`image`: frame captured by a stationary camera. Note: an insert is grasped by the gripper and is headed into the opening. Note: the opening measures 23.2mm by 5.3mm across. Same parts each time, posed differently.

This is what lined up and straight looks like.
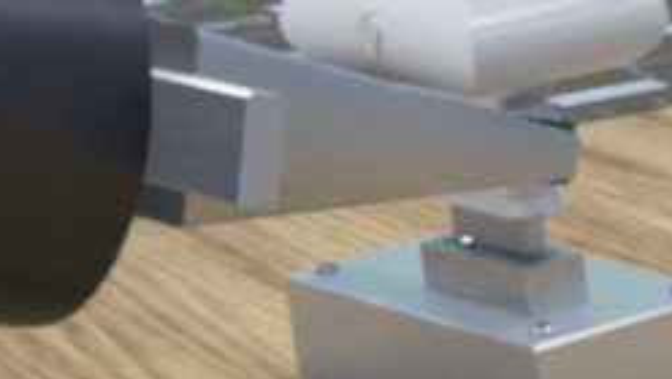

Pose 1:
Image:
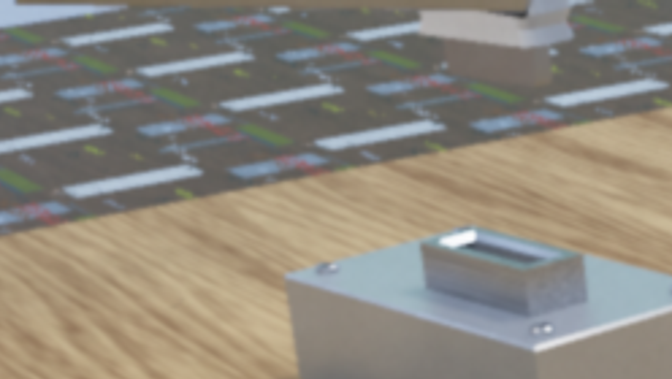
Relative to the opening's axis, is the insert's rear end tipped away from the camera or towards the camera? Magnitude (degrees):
1° away
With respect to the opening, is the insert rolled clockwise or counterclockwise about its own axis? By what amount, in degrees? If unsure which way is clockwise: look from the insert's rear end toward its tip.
6° counterclockwise

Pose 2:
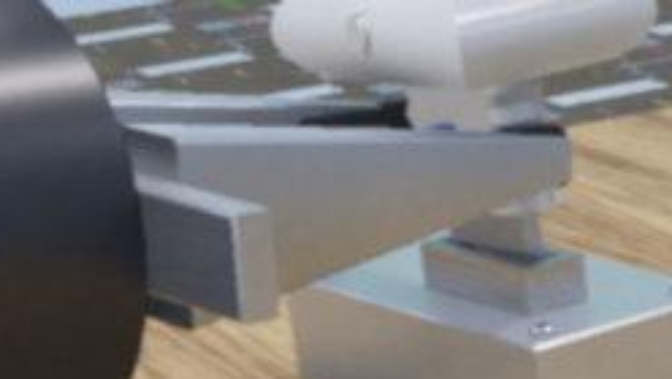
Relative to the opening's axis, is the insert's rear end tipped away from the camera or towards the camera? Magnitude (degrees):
2° away
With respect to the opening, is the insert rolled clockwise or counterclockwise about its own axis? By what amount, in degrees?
0°

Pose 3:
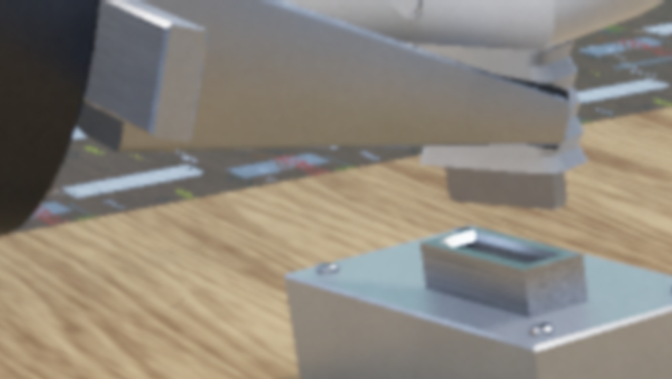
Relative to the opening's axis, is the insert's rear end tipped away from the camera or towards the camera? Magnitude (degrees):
0°
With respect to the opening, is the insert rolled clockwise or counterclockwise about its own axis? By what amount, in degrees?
19° counterclockwise

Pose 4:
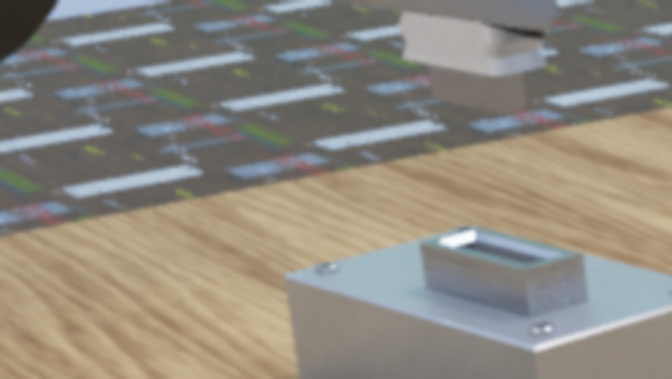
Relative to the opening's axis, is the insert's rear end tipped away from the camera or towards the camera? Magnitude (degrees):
0°
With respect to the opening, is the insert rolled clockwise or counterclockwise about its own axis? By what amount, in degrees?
0°

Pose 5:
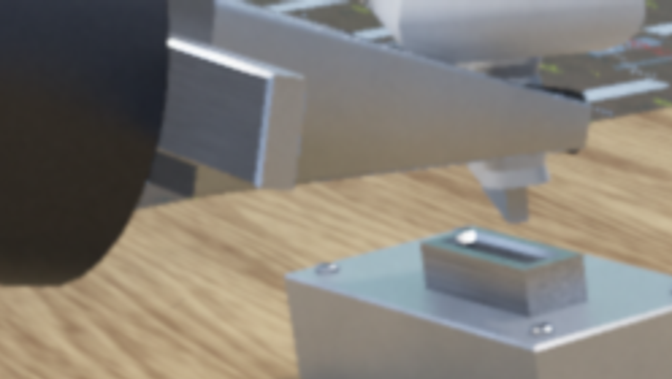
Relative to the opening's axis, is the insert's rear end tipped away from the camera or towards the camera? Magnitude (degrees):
3° towards
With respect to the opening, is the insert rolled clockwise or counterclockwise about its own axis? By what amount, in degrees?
24° clockwise
